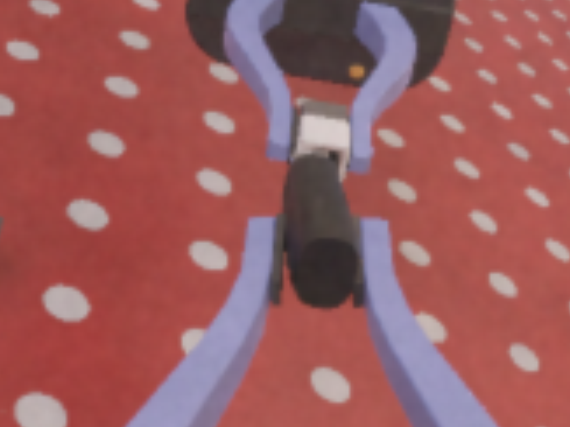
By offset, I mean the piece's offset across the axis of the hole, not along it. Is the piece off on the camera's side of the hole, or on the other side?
the camera's side

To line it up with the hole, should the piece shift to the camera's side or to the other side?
the other side

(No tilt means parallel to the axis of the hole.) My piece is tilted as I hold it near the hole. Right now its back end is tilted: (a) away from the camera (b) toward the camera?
b

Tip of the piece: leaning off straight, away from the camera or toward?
Away

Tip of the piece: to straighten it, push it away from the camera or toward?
Toward

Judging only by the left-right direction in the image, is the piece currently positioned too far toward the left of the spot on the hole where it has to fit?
Yes

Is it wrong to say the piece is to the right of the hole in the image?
Yes

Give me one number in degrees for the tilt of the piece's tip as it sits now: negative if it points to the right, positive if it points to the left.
+4.4°

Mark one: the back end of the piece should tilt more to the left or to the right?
left

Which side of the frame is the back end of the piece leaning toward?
Right
